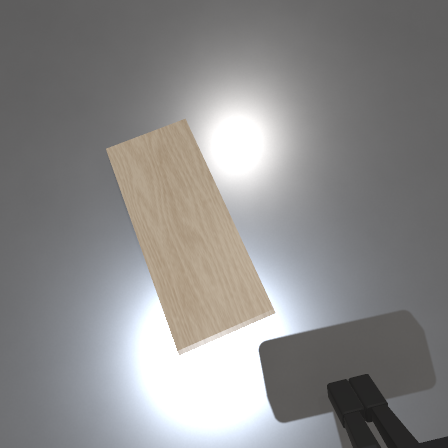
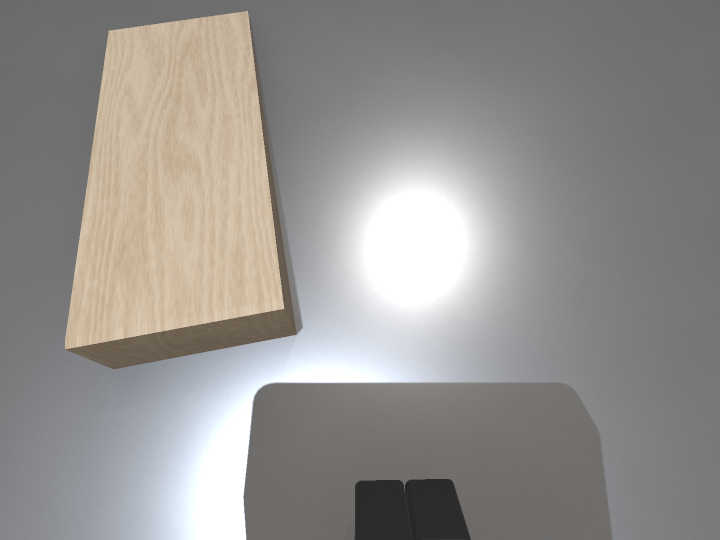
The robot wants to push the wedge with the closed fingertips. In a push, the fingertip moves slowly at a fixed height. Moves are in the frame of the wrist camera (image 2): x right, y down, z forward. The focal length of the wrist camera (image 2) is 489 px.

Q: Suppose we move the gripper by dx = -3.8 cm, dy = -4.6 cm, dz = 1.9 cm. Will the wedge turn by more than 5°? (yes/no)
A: no

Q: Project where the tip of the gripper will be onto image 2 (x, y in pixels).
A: [231, 260]

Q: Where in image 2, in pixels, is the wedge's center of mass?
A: [186, 193]
